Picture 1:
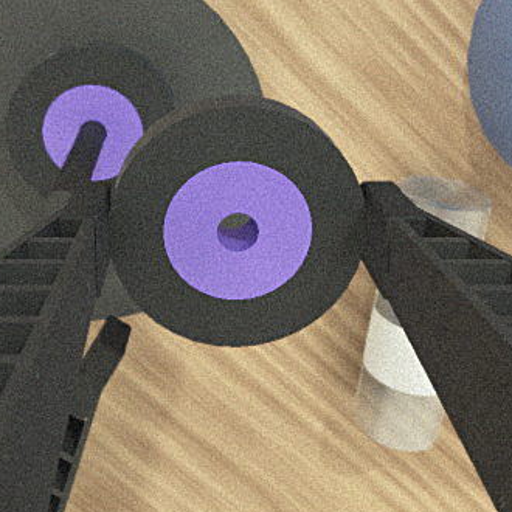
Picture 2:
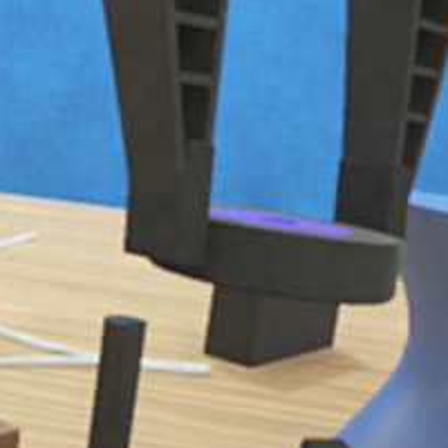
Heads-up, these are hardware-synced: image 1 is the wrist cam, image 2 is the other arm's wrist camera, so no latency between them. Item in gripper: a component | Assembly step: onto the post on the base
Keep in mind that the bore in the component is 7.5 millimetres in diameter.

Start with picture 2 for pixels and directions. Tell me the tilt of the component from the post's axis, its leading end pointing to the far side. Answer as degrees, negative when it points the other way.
-2
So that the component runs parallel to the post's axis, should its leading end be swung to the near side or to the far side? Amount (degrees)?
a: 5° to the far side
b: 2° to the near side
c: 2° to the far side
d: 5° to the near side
c
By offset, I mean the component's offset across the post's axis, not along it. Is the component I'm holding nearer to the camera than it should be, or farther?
It's farther than it should be.
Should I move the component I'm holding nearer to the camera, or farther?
I should move it nearer.
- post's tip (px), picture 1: (62, 206)
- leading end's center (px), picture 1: (232, 210)
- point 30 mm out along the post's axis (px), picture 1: (33, 278)
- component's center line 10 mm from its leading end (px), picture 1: (237, 231)
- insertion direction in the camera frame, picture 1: [0.00, -0.28, 0.96]
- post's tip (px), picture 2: (125, 319)
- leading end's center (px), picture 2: (270, 278)
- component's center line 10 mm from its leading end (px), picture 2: (278, 223)
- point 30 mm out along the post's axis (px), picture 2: (148, 133)
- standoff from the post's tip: 6.3 mm
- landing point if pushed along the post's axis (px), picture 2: (265, 311)
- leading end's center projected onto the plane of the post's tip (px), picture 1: (231, 198)
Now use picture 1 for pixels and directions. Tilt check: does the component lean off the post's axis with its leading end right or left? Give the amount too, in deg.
left, 1°
